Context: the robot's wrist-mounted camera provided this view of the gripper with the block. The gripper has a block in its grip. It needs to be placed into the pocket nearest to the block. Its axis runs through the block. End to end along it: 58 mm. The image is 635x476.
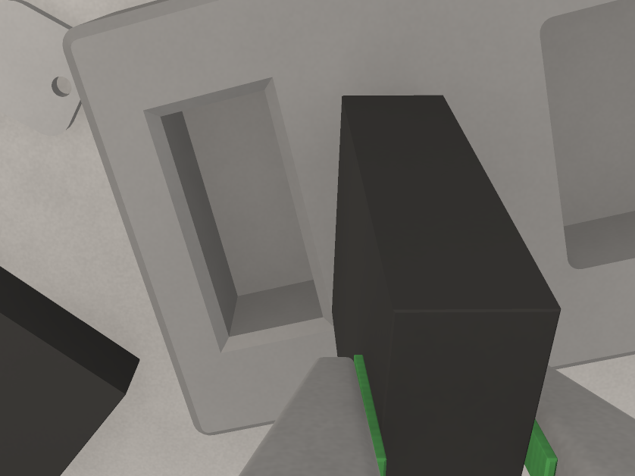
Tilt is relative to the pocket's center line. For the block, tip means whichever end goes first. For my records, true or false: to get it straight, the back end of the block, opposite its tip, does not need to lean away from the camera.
True

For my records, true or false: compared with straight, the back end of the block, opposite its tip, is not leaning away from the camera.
False

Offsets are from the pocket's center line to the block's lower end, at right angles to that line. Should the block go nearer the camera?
No

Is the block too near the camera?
Yes

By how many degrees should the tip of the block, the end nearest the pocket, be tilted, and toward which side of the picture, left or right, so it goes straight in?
3° to the right

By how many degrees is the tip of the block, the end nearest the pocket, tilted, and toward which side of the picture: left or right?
3° to the left

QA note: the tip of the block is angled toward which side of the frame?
Left

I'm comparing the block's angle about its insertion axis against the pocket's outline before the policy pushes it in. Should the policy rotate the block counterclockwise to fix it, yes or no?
Yes.

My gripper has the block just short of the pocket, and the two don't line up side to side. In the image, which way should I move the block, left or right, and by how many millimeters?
Left, 23.6 mm
